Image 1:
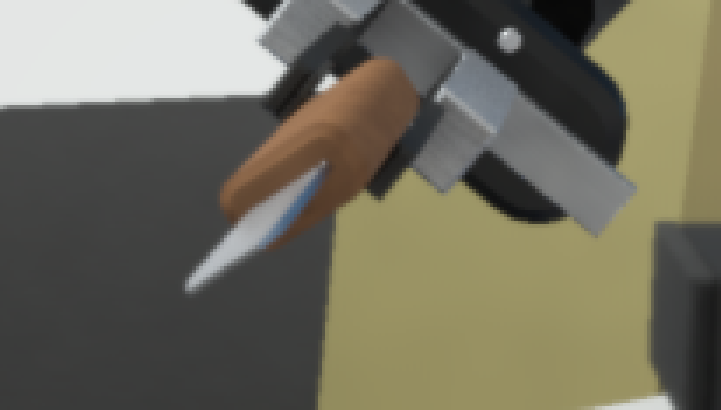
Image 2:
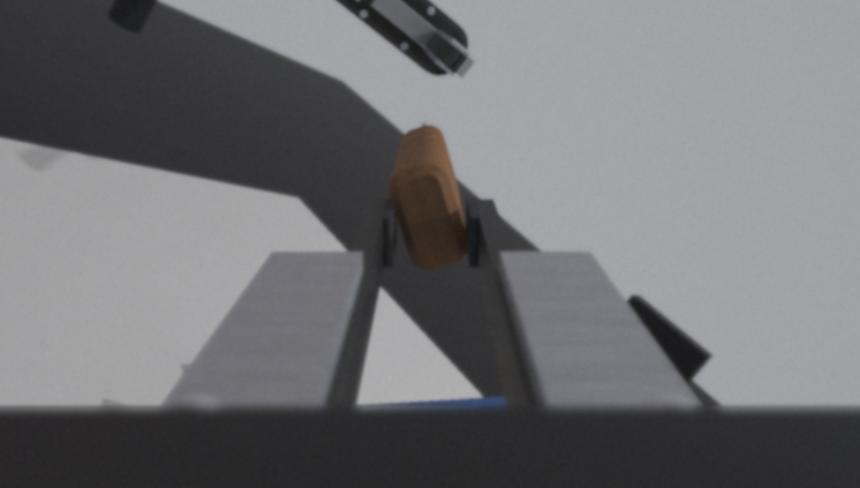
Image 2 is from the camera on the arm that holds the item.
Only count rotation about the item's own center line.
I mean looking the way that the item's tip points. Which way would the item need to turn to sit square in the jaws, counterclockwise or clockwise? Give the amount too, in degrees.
clockwise, 17°
